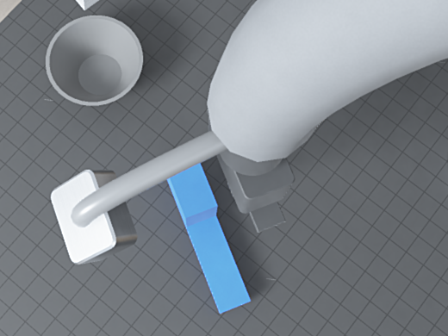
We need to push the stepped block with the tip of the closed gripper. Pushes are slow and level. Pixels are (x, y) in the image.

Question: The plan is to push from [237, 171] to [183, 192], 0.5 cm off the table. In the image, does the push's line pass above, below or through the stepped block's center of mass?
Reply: Above it

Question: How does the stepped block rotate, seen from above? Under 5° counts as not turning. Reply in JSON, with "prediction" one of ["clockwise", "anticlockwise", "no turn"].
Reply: {"prediction": "anticlockwise"}
